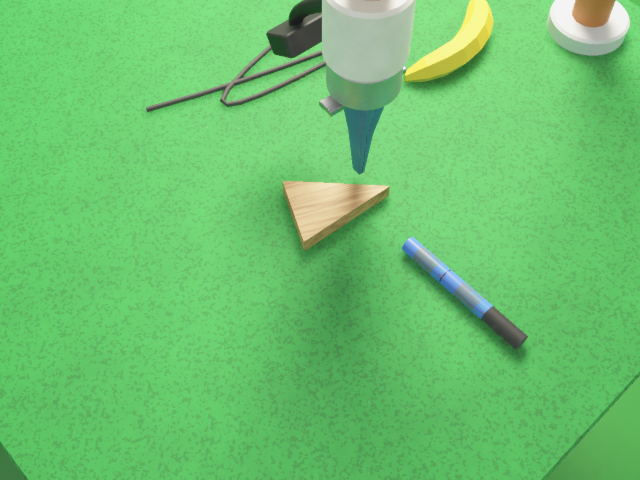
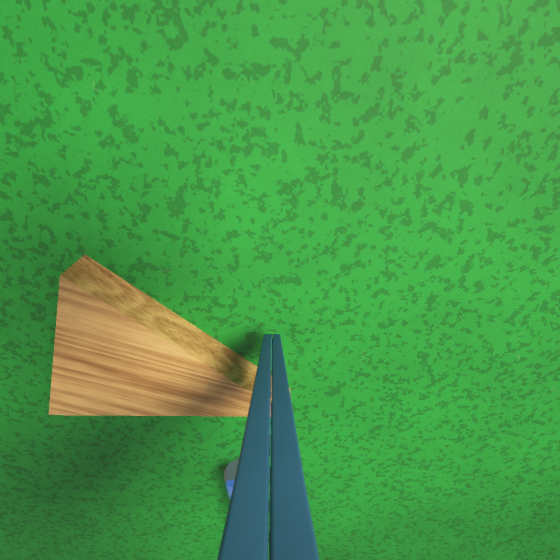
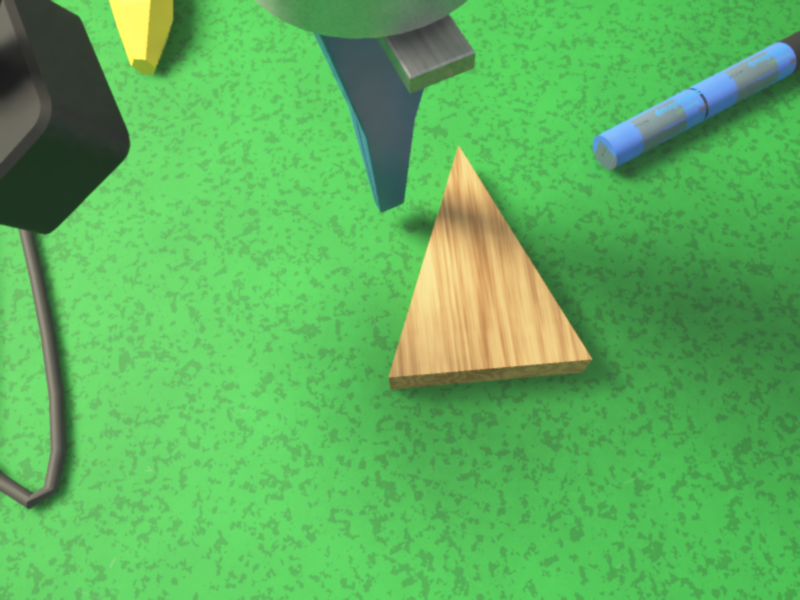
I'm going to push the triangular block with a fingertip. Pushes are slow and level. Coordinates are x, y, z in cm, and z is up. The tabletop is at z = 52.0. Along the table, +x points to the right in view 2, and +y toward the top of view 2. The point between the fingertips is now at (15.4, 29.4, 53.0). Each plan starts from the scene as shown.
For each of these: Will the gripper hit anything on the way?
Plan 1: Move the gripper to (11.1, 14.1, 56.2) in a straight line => Yes.
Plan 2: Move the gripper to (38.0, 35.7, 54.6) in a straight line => Yes.
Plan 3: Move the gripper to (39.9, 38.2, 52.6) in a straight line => Yes.
